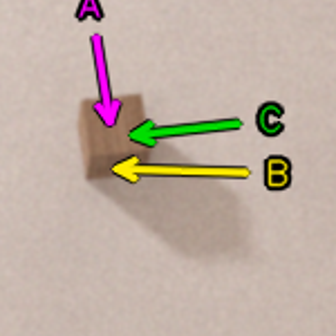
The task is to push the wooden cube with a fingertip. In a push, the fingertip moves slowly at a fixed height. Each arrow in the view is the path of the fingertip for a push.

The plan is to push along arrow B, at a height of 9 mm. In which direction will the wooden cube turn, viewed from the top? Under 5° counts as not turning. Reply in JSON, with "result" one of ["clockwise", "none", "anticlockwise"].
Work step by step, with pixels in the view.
The push goes from (245, 172) to (116, 169).
In the view, it goes mostly left.
The center of mass is at (113, 137).
The push's line passes below the center of mass.
Pushing left, below the center of mass, turns it clockwise.
Answer: {"result": "clockwise"}
